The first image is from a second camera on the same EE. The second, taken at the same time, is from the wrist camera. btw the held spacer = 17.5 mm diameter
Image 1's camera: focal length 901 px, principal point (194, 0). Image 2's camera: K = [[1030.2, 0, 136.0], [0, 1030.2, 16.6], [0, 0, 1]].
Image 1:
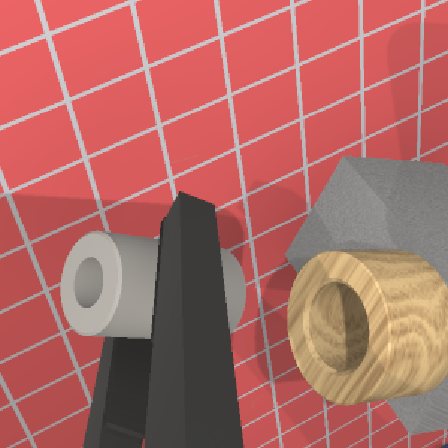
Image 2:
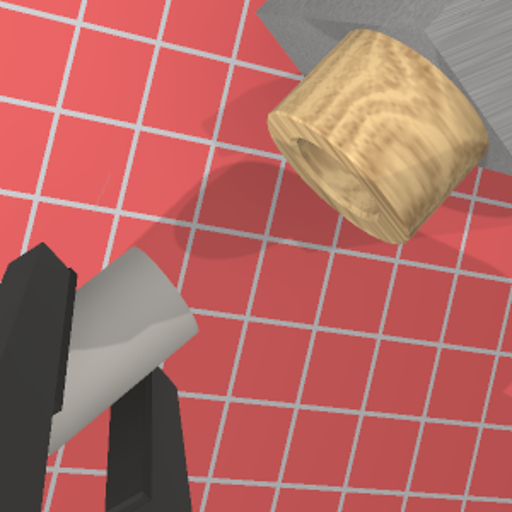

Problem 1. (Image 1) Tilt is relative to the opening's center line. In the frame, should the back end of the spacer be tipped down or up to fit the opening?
down

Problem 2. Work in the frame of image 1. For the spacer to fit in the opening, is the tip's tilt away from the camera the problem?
Yes

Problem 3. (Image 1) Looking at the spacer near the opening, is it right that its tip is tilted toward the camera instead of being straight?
No

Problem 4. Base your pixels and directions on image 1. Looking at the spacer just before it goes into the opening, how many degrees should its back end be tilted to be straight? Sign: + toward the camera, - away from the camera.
-7°

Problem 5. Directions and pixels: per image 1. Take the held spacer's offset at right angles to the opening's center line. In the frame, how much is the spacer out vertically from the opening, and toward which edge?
7.6 mm, toward the top edge

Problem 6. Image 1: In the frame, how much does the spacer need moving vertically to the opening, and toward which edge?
7.6 mm, toward the bottom edge
